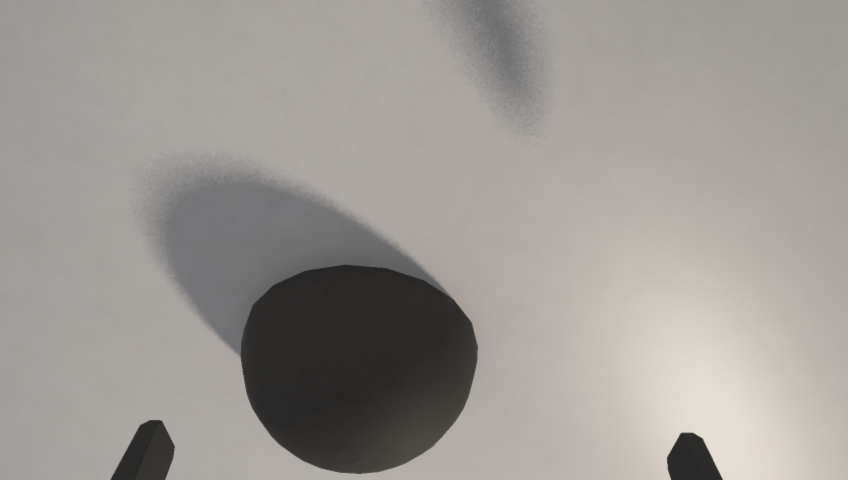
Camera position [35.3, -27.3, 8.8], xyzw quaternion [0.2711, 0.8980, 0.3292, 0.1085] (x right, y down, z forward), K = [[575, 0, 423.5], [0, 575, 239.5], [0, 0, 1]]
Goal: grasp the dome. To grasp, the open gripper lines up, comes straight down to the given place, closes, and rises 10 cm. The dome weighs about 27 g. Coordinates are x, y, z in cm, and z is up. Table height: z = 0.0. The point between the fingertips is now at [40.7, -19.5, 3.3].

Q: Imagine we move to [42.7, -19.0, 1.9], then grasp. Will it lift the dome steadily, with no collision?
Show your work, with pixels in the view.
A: Open fingertips: [148, 414] and [570, 424]
Their height above the table: 1.9 cm
Way in: clear.
The fingers overlap it by 0.9 cm from their tips.
They meet a corner or a slope.
That's too steep for friction to hold.
Answer: No.

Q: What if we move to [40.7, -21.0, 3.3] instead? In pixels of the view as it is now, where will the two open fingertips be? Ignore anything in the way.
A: [96, 392] and [643, 405]

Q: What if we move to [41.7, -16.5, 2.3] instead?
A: [256, 468] and [656, 477]
